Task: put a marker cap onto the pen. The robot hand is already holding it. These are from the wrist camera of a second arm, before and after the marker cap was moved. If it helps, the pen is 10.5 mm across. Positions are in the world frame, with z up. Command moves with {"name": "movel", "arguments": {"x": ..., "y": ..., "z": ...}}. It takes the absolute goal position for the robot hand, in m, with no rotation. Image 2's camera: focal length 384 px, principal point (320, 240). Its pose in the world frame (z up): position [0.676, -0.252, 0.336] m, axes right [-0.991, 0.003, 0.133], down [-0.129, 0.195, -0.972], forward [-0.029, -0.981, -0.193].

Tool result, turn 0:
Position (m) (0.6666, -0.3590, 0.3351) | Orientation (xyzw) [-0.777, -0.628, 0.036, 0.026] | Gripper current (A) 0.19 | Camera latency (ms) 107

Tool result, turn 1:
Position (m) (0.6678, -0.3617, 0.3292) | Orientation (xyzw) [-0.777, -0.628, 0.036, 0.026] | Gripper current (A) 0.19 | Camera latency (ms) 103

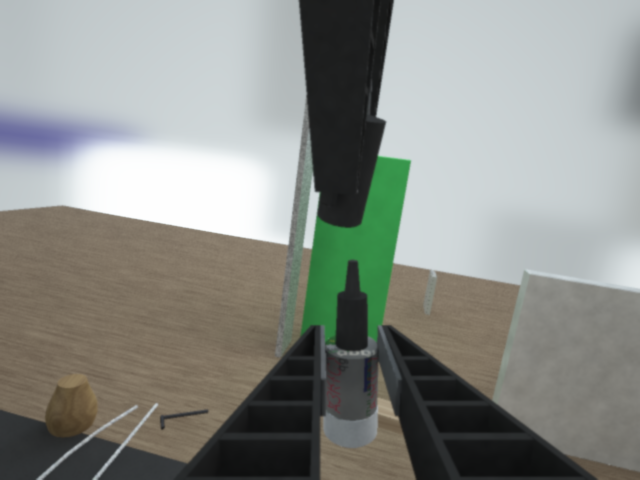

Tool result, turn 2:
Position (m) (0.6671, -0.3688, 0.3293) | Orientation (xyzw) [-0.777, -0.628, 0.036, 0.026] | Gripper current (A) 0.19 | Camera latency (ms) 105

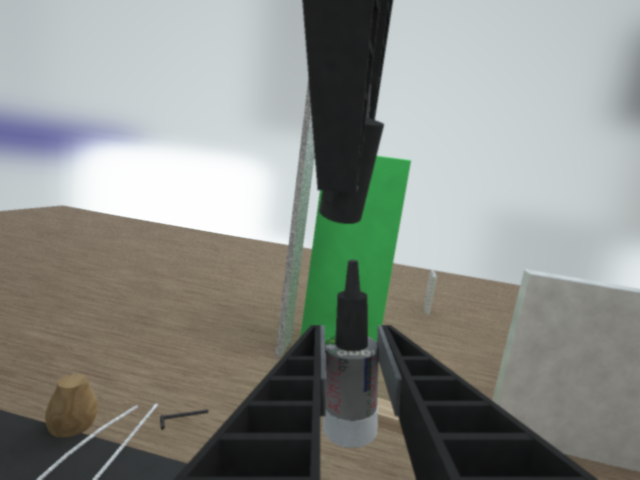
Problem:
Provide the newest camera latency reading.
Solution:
105 ms

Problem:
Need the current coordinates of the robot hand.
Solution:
(0.6671, -0.3688, 0.3293)

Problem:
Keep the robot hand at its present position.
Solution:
{"name": "movel", "arguments": {"x": 0.6671, "y": -0.3688, "z": 0.3293}}

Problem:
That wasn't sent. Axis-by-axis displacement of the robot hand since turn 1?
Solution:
(-0.0007, -0.0071, 0.0001)
